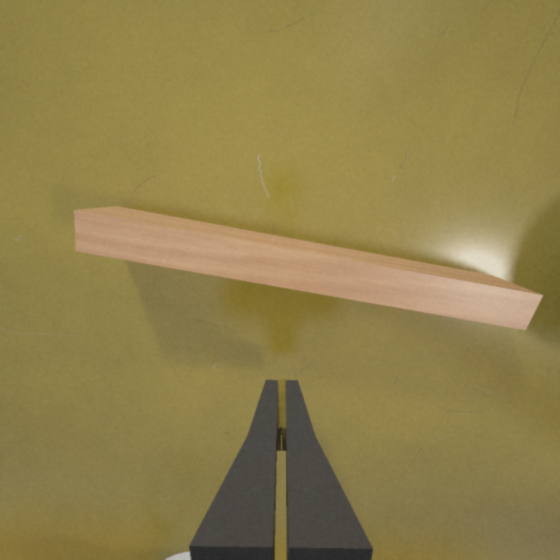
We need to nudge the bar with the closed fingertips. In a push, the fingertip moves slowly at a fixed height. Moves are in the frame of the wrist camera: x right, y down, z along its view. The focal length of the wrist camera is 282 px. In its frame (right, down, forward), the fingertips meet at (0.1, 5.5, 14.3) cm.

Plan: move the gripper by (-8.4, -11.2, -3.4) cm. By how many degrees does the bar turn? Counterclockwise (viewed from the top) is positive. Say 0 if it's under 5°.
-19

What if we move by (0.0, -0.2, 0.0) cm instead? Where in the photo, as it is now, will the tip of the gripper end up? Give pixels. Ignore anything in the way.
(281, 385)
